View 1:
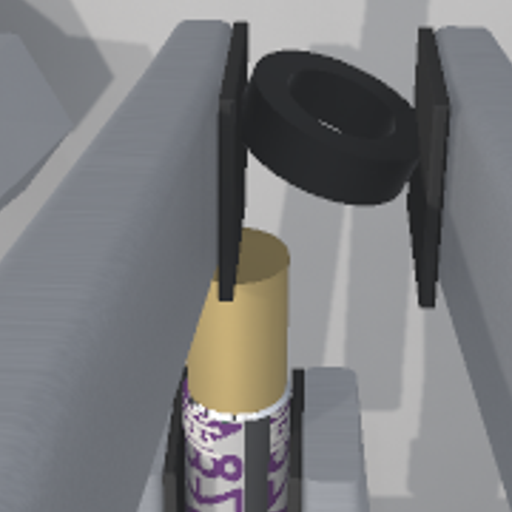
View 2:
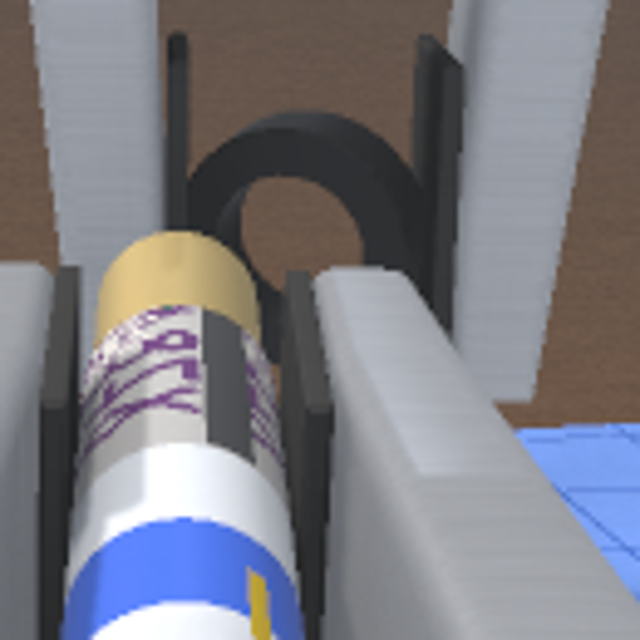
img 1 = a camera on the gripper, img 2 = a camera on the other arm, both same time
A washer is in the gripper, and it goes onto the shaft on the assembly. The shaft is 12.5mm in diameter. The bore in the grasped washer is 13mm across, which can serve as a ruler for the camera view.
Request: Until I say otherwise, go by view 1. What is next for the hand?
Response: Swing the washer's back end 21° left and 2° away from the camera, pivoting on its leading end. Move the washer 9.3 mm left and 0.5 mm away from the camera. Then guide it straight on.
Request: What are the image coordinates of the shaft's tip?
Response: [236, 254]
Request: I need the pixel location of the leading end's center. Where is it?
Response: [319, 149]
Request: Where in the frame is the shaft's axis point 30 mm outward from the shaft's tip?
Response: [236, 21]
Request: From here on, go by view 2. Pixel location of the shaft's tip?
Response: [177, 308]
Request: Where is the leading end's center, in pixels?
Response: [288, 251]
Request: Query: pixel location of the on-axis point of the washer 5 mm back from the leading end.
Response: [307, 234]
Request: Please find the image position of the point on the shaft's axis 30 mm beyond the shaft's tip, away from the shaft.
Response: [175, 203]
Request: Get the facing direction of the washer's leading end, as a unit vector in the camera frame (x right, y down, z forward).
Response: [-0.39, 0.41, -0.83]
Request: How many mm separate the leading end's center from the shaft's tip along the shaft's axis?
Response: 14.7 mm
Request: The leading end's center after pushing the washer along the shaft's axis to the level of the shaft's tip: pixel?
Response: [296, 306]
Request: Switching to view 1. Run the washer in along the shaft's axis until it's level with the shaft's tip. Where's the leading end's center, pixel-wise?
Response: [315, 258]
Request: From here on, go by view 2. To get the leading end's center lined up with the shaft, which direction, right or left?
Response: left
